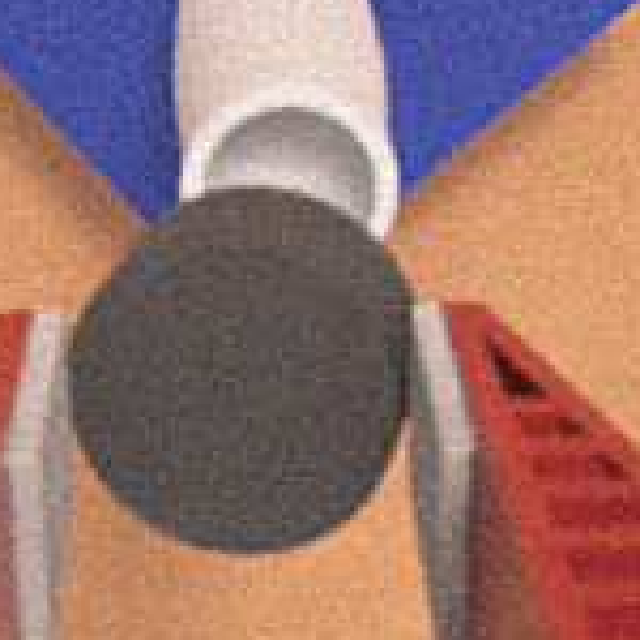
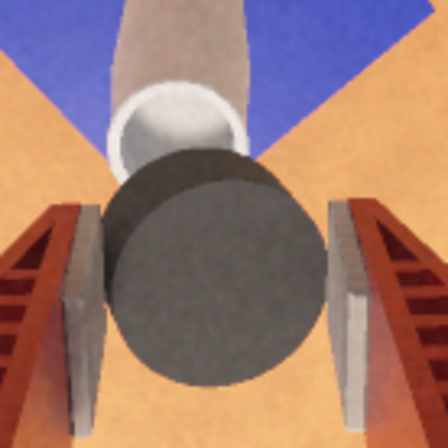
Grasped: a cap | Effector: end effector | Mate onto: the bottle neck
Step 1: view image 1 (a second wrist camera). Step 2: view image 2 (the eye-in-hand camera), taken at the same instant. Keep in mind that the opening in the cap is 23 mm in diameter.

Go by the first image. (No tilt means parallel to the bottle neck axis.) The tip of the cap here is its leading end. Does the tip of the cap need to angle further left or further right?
Further left

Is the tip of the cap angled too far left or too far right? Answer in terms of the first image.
Too far right
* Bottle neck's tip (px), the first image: x=289, y=192
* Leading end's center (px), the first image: x=265, y=338
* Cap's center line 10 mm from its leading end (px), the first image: x=237, y=386
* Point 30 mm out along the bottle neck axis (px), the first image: x=299, y=301
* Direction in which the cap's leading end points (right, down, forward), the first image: [0.21, -0.43, 0.88]
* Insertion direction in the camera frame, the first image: [-0.03, -0.43, 0.90]
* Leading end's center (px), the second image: x=197, y=247
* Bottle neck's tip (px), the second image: x=177, y=148
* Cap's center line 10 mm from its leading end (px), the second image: x=216, y=277
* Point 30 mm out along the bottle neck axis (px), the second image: x=174, y=222
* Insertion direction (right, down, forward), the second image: [-0.03, -0.43, 0.90]
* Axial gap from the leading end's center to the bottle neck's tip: 38 mm
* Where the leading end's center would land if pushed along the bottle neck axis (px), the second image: x=198, y=148
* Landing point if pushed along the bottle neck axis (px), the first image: x=258, y=192

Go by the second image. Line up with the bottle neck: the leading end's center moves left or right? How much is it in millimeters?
Left, 3 mm

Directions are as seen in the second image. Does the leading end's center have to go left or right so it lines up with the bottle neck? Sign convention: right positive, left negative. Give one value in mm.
-3
